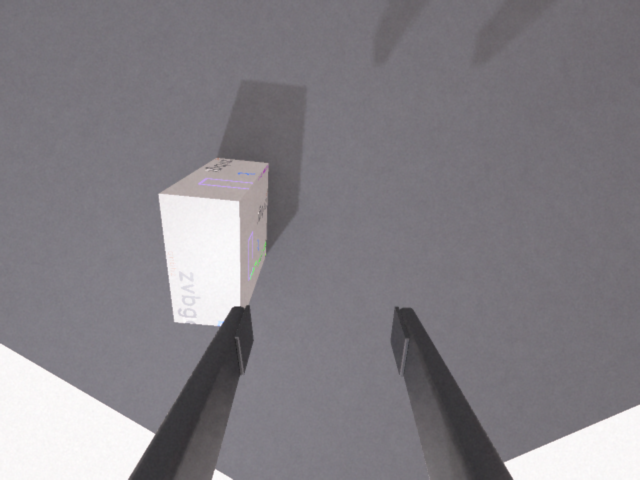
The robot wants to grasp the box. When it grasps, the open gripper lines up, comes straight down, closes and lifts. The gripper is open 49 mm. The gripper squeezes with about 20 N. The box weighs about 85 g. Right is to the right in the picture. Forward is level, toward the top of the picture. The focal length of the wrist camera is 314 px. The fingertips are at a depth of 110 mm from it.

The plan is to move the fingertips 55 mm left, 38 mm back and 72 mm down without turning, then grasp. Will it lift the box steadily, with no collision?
No.

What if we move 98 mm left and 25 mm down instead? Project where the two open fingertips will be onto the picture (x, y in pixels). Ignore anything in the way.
[34, 282] and [149, 283]

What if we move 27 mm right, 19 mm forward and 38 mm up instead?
[331, 372] and [560, 374]

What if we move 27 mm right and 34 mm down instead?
[327, 273] and [437, 273]

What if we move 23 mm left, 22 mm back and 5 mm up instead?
[191, 379] and [325, 380]
